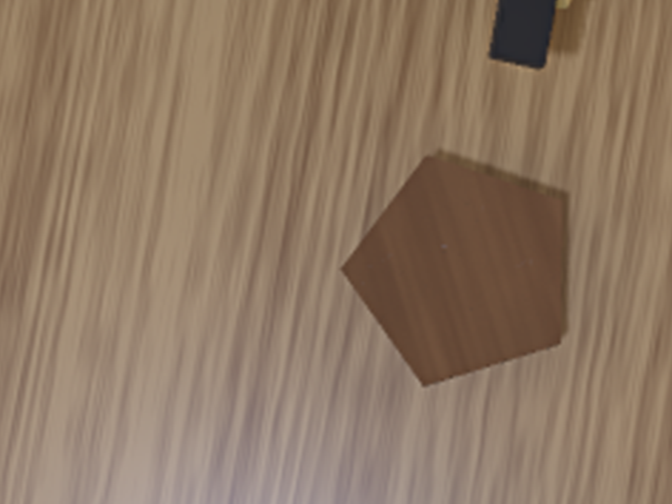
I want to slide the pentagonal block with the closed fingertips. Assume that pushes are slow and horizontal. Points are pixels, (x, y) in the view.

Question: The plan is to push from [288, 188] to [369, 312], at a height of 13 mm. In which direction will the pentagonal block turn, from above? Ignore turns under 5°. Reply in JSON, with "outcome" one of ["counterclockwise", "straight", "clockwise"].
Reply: {"outcome": "counterclockwise"}
